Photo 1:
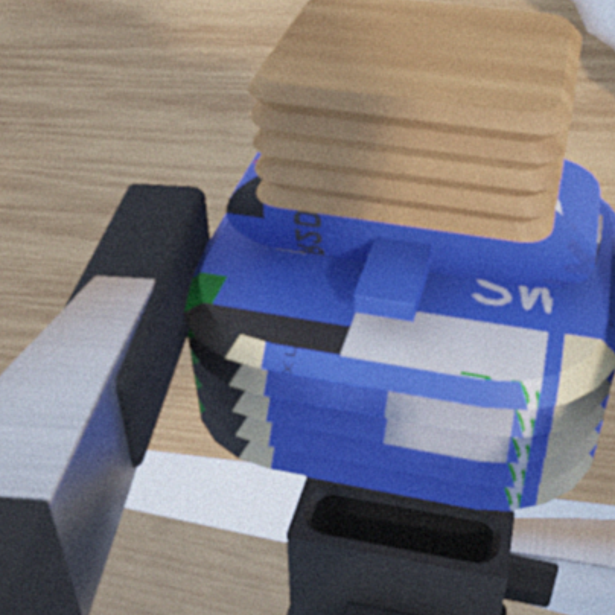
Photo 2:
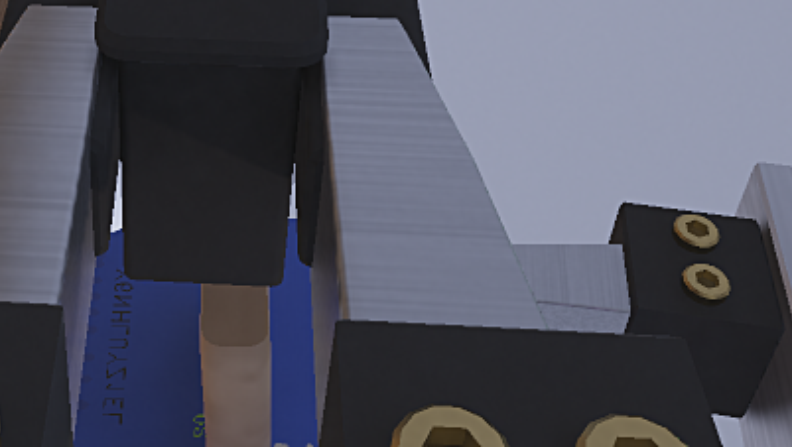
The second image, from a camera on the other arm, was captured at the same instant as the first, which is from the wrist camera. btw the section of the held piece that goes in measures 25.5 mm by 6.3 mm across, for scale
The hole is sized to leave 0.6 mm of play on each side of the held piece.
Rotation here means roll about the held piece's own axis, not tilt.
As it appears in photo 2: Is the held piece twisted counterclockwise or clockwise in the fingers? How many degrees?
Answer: counterclockwise, 9°

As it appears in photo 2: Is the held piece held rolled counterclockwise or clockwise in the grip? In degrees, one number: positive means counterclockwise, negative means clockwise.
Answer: 9

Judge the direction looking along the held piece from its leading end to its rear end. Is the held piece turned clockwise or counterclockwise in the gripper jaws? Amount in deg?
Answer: counterclockwise, 9°
